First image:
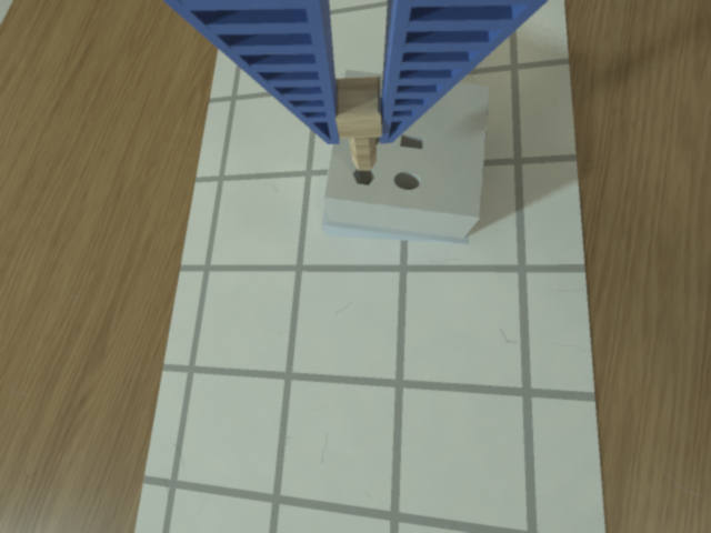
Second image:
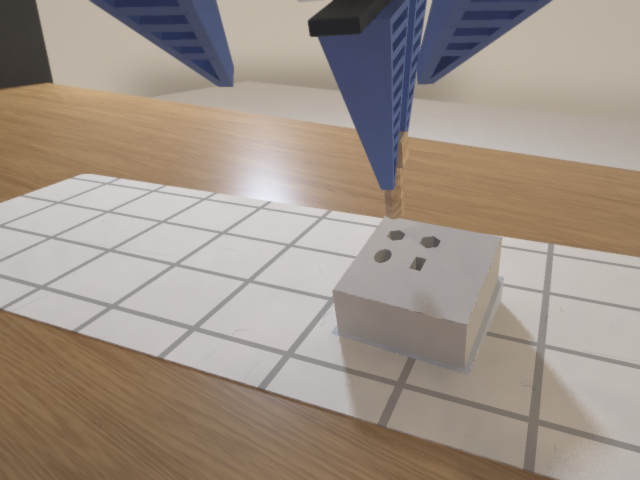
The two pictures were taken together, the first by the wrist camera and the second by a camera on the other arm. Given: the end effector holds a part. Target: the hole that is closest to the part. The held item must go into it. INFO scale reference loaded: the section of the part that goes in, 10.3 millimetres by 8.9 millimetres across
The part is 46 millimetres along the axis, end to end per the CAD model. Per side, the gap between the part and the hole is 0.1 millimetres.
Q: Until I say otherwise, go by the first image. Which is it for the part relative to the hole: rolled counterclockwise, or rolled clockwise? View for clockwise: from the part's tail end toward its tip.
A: counterclockwise

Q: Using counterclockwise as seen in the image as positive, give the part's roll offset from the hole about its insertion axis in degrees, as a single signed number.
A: 8

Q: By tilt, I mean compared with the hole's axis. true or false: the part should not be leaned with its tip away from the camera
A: true

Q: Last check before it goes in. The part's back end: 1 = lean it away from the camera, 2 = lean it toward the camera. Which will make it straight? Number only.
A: 1

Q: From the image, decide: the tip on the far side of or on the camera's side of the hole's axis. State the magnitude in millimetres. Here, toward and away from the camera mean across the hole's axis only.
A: 0 mm
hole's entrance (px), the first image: (364, 175)
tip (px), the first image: (364, 160)
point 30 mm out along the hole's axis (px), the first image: (365, 140)
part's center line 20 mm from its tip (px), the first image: (362, 136)
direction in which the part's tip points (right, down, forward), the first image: [0.07, 0.20, 0.98]
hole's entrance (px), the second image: (396, 235)
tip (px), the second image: (395, 214)
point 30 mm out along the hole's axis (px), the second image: (394, 189)
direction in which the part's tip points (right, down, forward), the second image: [0.12, 0.84, 0.53]
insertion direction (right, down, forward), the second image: [0.12, 0.80, 0.59]
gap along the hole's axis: 14 mm
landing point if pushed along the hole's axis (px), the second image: (395, 235)
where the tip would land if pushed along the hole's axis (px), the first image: (364, 175)
